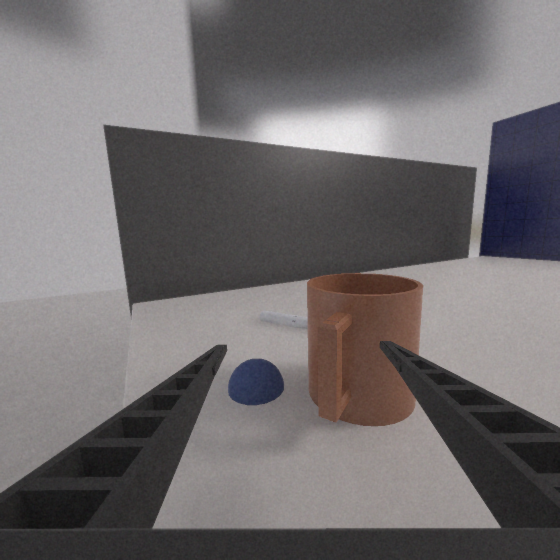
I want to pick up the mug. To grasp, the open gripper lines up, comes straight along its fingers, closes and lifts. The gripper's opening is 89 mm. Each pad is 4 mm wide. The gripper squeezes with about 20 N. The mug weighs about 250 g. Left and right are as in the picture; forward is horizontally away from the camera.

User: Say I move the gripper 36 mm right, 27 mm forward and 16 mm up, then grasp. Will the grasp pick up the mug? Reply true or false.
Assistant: false

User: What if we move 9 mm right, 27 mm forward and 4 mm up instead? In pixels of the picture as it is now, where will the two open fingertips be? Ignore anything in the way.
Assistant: (247, 324) and (379, 321)

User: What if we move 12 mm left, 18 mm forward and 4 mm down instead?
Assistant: (215, 342) and (351, 339)

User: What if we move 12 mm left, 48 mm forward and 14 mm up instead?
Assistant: (222, 302) and (341, 299)

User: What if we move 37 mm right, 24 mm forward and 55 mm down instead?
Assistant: (291, 404) and (417, 402)

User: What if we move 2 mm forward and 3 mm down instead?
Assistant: (228, 351) and (377, 348)

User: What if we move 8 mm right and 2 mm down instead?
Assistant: (241, 350) and (393, 347)

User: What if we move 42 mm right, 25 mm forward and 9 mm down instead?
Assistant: (295, 341) and (427, 338)
